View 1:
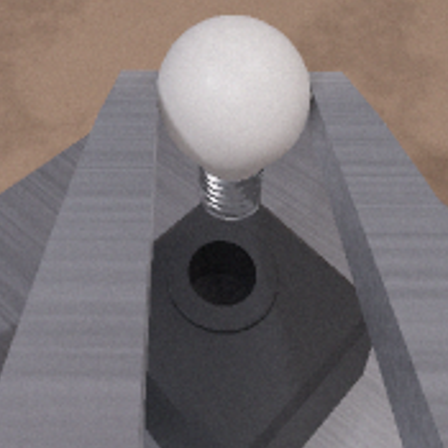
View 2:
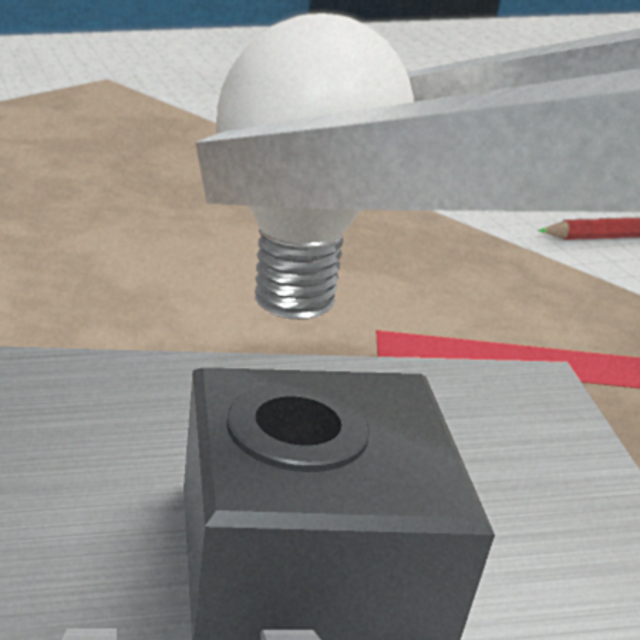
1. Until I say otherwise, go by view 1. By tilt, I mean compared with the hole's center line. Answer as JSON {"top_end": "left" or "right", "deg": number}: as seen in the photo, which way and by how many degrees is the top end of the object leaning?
{"top_end": "left", "deg": 2}
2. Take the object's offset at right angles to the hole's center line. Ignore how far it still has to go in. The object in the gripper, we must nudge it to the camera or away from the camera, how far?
To the camera, 5.0 mm.
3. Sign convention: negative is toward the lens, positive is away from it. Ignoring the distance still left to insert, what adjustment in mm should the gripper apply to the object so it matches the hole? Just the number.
-5.0
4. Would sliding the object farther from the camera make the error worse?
Yes
